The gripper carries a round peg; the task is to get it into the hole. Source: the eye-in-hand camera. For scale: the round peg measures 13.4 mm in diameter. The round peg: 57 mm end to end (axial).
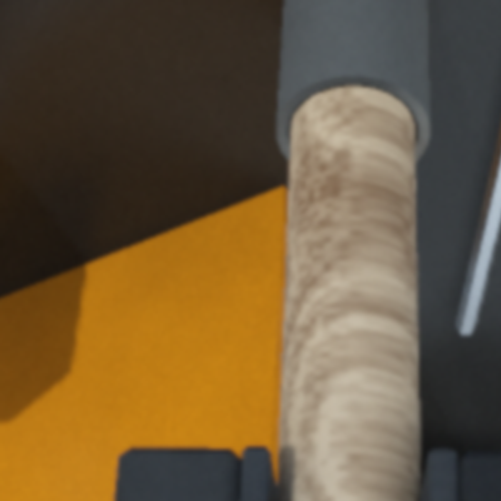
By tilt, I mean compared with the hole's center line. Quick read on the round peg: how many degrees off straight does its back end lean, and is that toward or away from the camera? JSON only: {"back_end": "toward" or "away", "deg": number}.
{"back_end": "away", "deg": 2}

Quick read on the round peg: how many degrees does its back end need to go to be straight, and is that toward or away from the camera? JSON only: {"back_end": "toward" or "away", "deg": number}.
{"back_end": "toward", "deg": 2}

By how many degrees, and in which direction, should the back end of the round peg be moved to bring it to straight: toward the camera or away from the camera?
2°, toward the camera

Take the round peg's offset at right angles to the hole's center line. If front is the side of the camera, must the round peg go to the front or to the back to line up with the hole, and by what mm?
To the back, 2.4 mm.

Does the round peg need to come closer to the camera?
No.

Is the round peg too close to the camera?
Yes.
